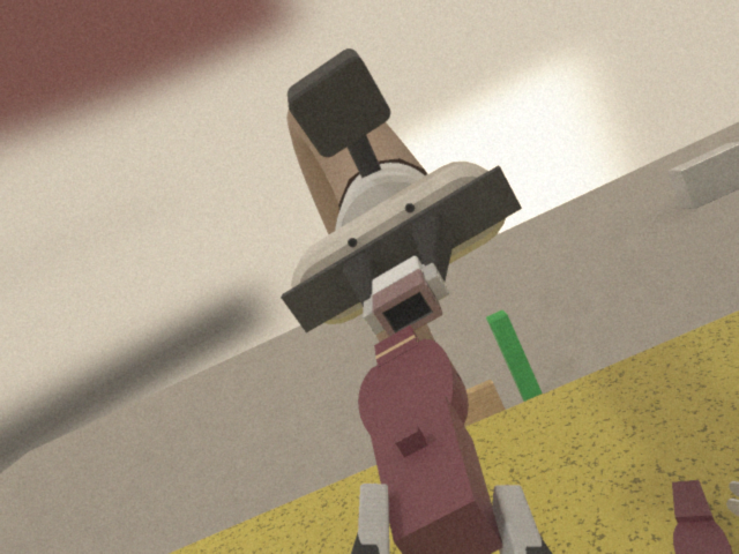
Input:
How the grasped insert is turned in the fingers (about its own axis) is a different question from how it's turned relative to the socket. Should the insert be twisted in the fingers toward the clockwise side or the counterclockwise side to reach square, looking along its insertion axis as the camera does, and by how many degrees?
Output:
the clockwise side, 30 degrees

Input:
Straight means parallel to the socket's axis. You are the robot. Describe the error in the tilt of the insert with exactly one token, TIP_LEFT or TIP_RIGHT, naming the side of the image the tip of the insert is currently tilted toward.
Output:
TIP_LEFT

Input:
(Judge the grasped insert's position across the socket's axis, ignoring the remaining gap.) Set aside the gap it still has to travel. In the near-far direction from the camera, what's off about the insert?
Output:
It's too far from the camera.

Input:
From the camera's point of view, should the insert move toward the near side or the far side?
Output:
Toward the near side.

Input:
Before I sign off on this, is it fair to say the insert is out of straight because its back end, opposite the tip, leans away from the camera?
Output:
No

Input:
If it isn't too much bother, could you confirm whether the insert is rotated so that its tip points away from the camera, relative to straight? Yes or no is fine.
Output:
Yes

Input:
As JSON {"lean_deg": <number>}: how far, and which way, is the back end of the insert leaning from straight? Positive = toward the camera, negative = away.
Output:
{"lean_deg": 2}

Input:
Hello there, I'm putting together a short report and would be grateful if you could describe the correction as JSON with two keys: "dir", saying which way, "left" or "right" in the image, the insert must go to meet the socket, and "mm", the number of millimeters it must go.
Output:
{"dir": "right", "mm": 4.8}
